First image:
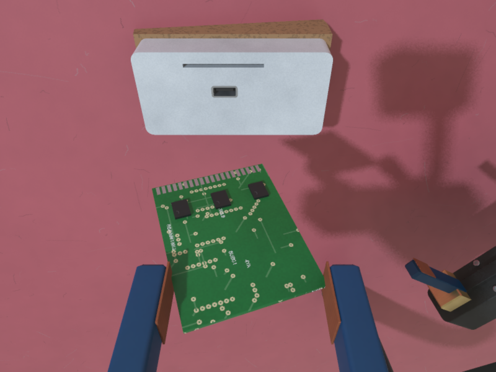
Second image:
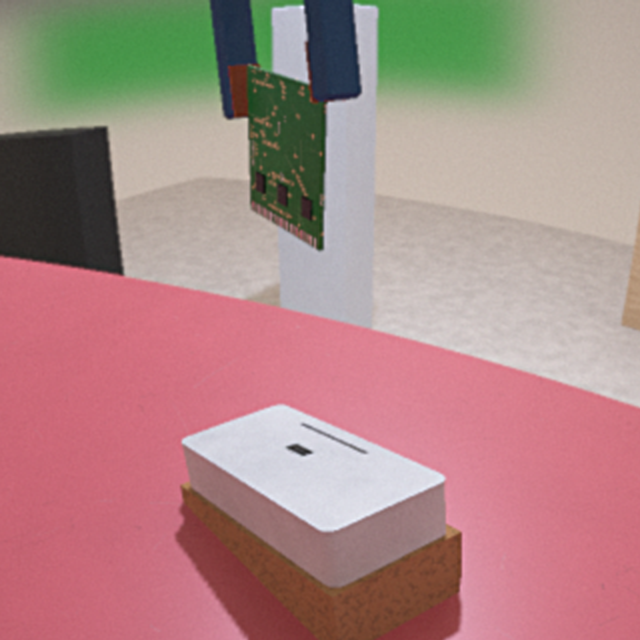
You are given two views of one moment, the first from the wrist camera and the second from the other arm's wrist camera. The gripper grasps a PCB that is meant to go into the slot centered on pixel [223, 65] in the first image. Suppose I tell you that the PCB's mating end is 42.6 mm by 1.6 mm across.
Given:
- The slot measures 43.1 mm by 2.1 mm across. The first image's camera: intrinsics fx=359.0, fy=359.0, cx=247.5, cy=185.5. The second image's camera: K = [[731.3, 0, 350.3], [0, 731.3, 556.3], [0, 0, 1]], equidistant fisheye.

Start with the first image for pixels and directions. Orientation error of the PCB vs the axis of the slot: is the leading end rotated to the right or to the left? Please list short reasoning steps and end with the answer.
Leading end at (209, 176)
50 mm back along its center line: (253, 293)
If it were straight, that would be at (194, 294)
The difference has a component of 59.9 px to the right
At about 3.58 px/mm, that's 59.9 / 3.58 = 16.7 mm
Its tail end leans asin(16.7 / 50) = 20° that way, so its leading end points to the left
Answer: left
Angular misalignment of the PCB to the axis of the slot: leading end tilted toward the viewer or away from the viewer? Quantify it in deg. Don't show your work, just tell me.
toward, 2°
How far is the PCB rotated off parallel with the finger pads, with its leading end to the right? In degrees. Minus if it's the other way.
-19
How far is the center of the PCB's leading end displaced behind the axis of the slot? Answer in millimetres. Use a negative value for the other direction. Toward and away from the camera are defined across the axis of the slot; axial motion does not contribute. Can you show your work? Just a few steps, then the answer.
The first image: leading end at (209, 176), slot at (223, 65)
The second image: leading end at (284, 228), slot at (332, 437)
Let g be the gap along the axis, d the offset away from the first image's camera, and s the offset to the right in the first image
s ≈ -0.1 mm
In the first image it looks 40.1 mm out along the axis: 0.39 g + 0.92 d = 40.1
In the second image it looks 73.5 mm out along the axis: 0.92 g - 0.16 d - 0.36 s = 73.5
Solving: g = 81.4 mm, d = 9.1 mm
Answer: 9.1
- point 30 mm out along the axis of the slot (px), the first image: (220, 91)
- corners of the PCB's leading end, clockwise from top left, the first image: (152, 187), (261, 163), (261, 166), (153, 190)
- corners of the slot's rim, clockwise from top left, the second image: (299, 424), (303, 422), (369, 452), (364, 454)
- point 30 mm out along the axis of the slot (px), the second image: (323, 363)
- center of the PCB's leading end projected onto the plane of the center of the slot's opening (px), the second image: (311, 443)
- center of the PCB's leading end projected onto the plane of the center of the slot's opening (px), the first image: (221, 81)
